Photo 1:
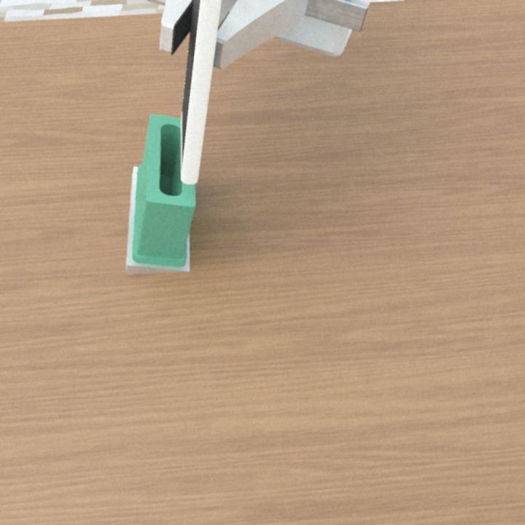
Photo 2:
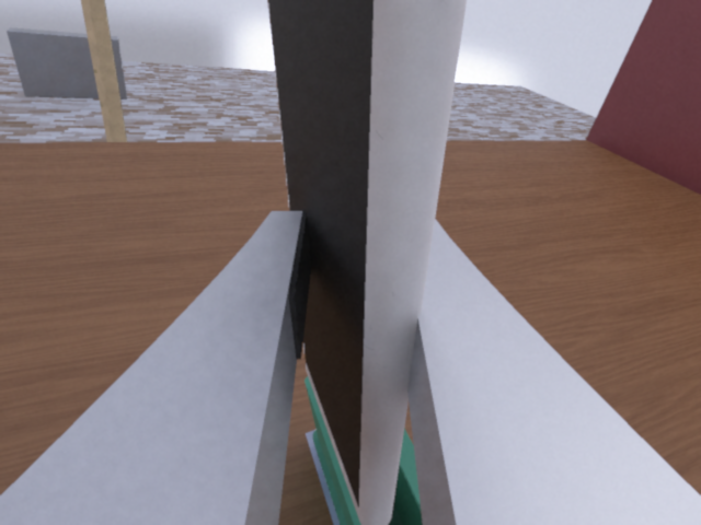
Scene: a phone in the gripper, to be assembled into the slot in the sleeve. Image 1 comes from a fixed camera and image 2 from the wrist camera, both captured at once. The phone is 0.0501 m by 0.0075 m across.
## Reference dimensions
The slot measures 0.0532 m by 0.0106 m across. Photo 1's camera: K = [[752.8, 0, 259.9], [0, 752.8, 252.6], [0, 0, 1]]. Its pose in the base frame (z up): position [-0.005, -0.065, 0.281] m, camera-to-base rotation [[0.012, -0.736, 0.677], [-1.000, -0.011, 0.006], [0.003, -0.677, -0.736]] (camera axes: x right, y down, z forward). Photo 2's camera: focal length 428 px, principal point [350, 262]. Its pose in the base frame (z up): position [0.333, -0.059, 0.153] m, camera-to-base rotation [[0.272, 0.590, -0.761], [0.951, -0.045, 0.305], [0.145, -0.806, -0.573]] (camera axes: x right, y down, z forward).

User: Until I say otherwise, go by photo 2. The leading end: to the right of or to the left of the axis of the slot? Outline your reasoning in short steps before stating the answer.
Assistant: Leading end at [342, 430], slot at [374, 455]
Gap along the axis ≈ 10.8 mm
Pushed straight in, it lands at [345, 450]
Its miss has a component of 27.5 px to the left
Scale that way ≈ 3.58 px/mm
Offset = 27.5 / 3.58 = 7.7 mm
Answer: Left
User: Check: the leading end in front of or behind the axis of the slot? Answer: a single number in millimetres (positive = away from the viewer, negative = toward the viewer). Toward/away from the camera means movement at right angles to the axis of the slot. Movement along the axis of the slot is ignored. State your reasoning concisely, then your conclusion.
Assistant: Photo 2: leading end at [342, 430], slot at [374, 455]
Photo 1: leading end at [189, 148], slot at [171, 157]
Let g be the gap along the axis, d the offset away from photo 2's camera, and s the offset to the right in photo 2
s ≈ -7.7 mm
In photo 2 it looks 6.5 mm out along the axis: 0.43 g + 0.9 d + 0.06 s = 6.5
In photo 1 it looks 6.0 mm out along the axis: 0.77 g - 0.63 d + 0.09 s = 6.0
Solving: g = 10.8 mm, d = 2.6 mm
Answer: 2.6
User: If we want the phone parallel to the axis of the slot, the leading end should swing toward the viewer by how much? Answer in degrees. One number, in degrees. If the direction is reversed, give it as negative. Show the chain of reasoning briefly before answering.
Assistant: Leading end at [342, 430]
50 mm back along its center line: [339, 292]
If it were straight, that would be at [321, 297]
The difference has a component of 3.3 px away from the viewer
At about 3.63 px/mm, that's 3.3 / 3.63 = 0.9 mm
Its tail end leans asin(0.9 / 50) = 1° that way, so its leading end points toward the viewer
Answer: -1
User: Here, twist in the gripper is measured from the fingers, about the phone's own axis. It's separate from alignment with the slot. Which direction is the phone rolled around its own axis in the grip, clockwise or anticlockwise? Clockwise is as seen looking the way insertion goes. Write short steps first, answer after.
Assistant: Across its leading end, its midline runs from [329, 435] to [355, 426]
Square in the fingers, that would run from [328, 430] to [356, 430]
So it's rolled about 21° anticlockwise
Answer: Anticlockwise
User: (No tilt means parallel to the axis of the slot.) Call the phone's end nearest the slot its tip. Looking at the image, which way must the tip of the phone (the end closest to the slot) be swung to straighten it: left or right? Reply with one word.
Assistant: right
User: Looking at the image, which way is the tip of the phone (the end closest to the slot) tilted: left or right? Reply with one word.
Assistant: left
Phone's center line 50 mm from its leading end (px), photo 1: [199, 57]
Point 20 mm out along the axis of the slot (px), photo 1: [177, 125]
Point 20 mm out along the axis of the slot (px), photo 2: [371, 417]
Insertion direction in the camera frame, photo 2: [0.07, 0.76, 0.64]
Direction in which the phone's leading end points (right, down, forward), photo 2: [0.00, 0.78, 0.62]
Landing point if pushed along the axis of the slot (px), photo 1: [185, 165]
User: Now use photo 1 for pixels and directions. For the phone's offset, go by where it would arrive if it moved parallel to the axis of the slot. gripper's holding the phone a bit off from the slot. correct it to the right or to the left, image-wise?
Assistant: to the left
